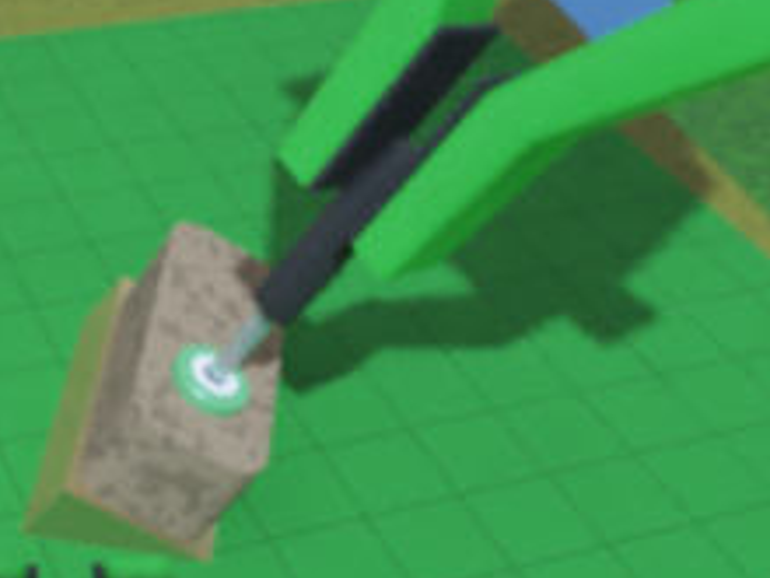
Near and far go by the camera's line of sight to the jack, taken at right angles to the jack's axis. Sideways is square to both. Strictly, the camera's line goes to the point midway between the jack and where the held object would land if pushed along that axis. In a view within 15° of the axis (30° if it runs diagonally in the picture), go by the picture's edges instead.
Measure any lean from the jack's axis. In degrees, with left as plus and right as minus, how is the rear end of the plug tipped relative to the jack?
-2°

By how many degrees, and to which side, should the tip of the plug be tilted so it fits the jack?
2° to the right

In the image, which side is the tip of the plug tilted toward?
Left
